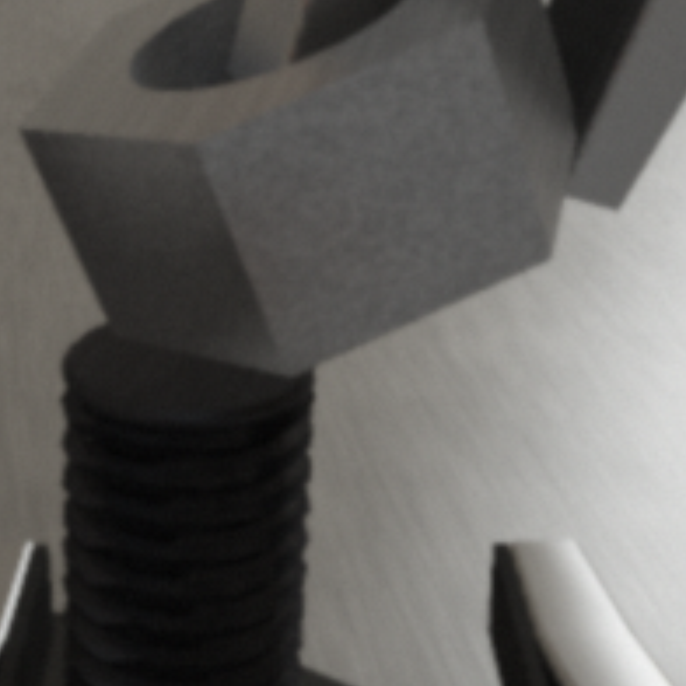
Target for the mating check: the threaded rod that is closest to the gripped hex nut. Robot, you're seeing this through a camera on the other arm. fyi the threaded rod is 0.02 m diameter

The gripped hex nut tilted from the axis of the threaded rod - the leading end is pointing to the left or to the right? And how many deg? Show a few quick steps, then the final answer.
Leading end at (349, 234)
10 mm back along its center line: (305, 110)
If it were straight, that would be at (358, 99)
The difference has a component of 53.1 px to the left
At about 14.41 px/mm, that's 53.1 / 14.41 = 3.7 mm
Its top leans asin(3.7 / 10) = 22° that way, so its leading end points to the right
Answer: Right, 22 degrees
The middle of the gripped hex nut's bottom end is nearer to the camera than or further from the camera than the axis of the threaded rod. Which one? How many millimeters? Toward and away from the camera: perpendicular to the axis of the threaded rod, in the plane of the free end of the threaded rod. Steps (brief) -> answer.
Leading end at (349, 234), threaded rod at (189, 357)
Gap along the axis ≈ 10.9 mm
Pushed straight on, it lands at (341, 370)
Its miss has a component of 7.3 px nearer to the camera
Scale that way ≈ 5.66 px/mm
Offset = 7.3 / 5.66 = 1.3 mm
Answer: Nearer, 1.3 mm
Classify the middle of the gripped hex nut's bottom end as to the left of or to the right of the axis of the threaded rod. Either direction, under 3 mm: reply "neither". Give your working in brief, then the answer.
Leading end at (349, 234), threaded rod at (189, 357)
Gap along the axis ≈ 10.9 mm
Pushed straight on, it lands at (341, 370)
Its miss has a component of 152.2 px to the right
Scale that way ≈ 13.27 px/mm
Offset = 152.2 / 13.27 = 11.5 mm
Answer: Right
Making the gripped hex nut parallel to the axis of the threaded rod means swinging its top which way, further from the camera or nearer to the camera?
Further
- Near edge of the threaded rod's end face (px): (181, 411)
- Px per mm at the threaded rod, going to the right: 13.2
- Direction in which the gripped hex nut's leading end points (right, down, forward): [0.33, 0.81, 0.48]
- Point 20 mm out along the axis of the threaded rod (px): (194, 99)
